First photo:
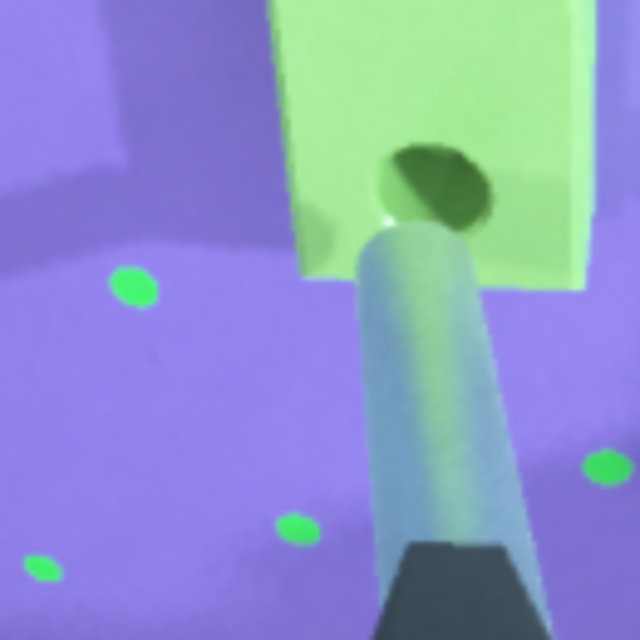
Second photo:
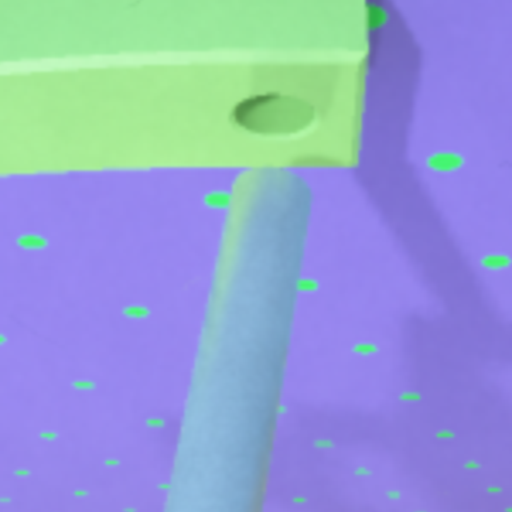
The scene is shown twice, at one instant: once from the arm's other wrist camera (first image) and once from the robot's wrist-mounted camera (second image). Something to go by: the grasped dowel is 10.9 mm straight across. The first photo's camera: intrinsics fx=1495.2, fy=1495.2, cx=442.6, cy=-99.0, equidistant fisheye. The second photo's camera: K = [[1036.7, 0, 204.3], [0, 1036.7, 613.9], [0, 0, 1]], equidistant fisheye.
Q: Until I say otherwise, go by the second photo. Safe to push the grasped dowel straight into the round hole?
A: No. Swing the grasped dowel's back end 7° to the right and 13° away from the viewer, pivoting on its tip. Then push it straight in.

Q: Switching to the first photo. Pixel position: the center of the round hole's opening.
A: (430, 195)

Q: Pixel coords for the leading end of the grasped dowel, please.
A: (413, 263)

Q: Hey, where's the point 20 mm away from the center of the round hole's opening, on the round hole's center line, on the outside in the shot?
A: (396, 323)

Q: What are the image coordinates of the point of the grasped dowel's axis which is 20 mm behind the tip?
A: (430, 386)

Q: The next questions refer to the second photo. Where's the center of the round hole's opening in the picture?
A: (274, 119)

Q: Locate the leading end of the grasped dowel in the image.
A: (273, 185)

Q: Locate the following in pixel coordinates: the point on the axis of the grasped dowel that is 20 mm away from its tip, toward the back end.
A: (252, 300)

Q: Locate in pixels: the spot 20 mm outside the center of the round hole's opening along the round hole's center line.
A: (272, 243)

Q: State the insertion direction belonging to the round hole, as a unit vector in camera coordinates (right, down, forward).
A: [0.03, -0.99, 0.10]

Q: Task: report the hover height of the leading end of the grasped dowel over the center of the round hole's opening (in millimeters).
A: 11.1

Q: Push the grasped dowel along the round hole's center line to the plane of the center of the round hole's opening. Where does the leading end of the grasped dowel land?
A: (274, 118)

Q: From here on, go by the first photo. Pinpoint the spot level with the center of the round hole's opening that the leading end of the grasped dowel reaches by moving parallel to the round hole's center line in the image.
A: (431, 195)
